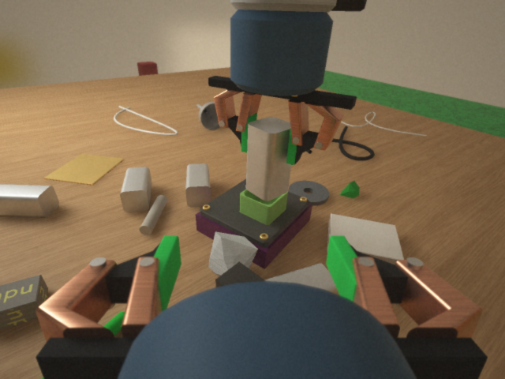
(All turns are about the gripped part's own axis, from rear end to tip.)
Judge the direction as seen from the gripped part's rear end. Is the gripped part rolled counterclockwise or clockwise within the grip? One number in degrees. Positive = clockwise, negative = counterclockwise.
19.6

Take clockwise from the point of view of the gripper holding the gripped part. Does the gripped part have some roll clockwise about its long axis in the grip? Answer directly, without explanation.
yes
